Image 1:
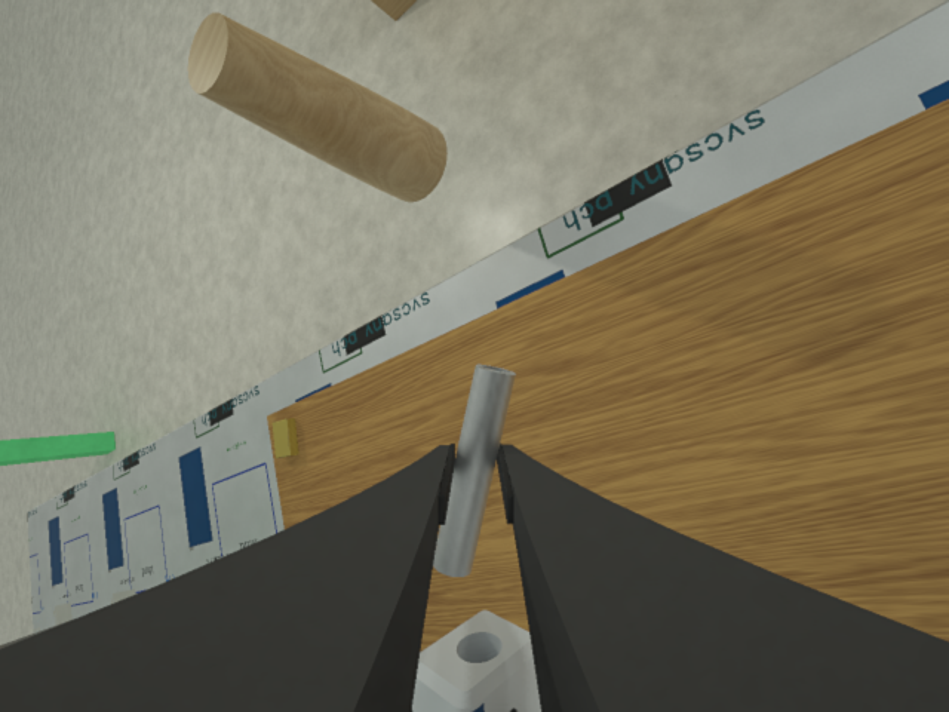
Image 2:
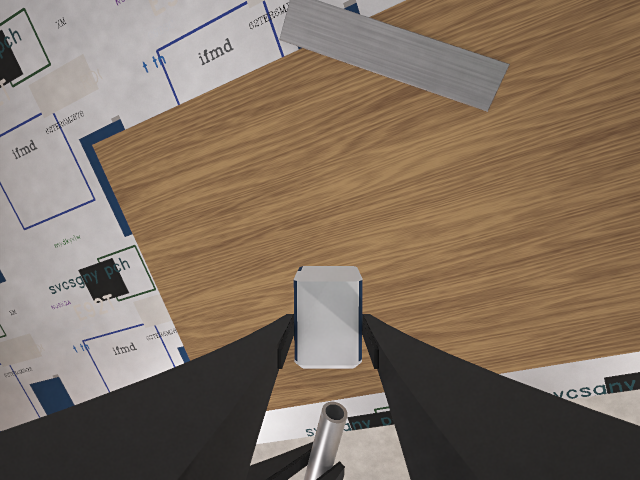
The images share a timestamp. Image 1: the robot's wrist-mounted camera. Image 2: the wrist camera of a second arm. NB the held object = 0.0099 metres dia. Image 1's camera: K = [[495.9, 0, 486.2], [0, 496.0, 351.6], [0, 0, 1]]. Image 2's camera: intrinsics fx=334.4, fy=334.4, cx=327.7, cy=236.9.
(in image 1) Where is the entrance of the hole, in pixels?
[479, 646]

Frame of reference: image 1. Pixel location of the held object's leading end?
[452, 566]

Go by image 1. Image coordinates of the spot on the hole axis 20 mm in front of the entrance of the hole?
[472, 570]

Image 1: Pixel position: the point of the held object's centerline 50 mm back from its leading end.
[495, 370]

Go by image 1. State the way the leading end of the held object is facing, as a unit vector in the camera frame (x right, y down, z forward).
[-0.22, 0.97, 0.07]

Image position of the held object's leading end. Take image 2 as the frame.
[334, 412]

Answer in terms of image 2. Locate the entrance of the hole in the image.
[325, 352]

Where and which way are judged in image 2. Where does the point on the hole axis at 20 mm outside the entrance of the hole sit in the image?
[325, 402]

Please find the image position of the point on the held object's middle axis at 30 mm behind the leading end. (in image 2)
[319, 469]

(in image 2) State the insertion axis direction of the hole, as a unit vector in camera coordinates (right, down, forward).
[0.00, -1.00, -0.09]

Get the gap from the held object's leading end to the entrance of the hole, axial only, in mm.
21.7 mm

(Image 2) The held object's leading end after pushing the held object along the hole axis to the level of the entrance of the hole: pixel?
[334, 356]

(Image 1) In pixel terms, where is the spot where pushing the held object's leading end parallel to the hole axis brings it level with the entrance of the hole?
[460, 648]

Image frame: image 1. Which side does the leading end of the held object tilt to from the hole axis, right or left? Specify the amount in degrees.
left, 17.5°

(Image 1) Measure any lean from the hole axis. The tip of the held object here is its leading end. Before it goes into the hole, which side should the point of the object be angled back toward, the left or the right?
It should be angled back toward the right.

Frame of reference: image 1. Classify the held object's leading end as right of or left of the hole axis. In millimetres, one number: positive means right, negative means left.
-4.8
